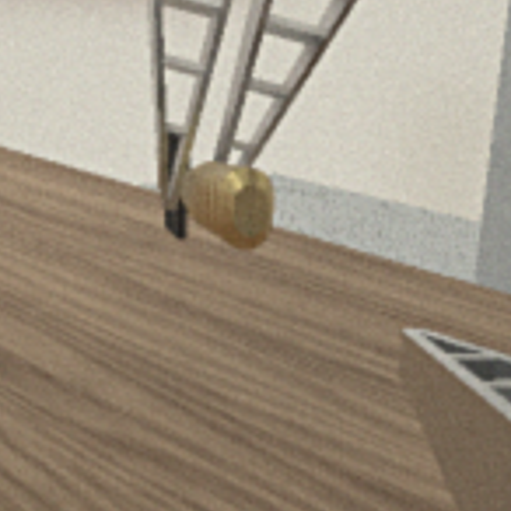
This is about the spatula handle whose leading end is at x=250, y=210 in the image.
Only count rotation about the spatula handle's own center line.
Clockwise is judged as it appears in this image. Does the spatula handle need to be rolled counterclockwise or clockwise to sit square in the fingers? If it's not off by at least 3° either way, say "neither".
Clockwise
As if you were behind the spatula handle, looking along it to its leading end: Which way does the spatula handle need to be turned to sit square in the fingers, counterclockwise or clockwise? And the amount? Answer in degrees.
12° counterclockwise
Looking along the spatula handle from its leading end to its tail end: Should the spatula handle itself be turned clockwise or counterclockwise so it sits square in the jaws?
Clockwise
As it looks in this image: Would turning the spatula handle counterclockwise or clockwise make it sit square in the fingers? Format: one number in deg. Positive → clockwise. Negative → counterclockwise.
12
